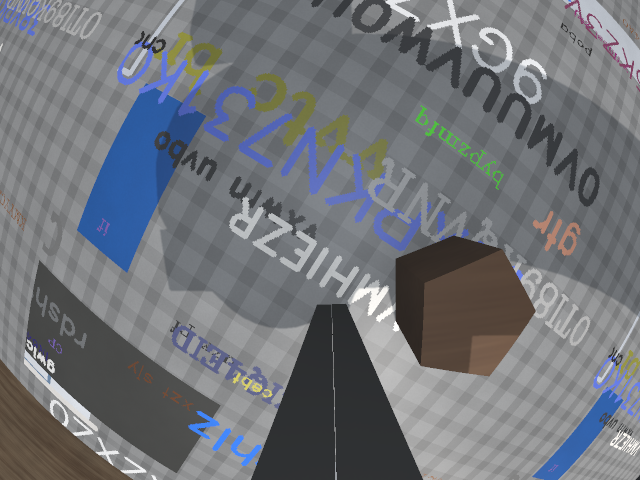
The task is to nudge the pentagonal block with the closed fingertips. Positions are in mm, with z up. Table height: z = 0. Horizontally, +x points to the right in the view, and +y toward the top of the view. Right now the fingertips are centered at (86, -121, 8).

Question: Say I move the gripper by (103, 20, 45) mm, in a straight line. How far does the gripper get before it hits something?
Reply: About 19 mm

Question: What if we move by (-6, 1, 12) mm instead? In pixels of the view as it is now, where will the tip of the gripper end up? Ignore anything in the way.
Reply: (317, 326)

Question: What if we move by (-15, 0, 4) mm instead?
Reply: (296, 320)

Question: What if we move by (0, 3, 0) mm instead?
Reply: (332, 310)

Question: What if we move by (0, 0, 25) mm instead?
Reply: (332, 343)
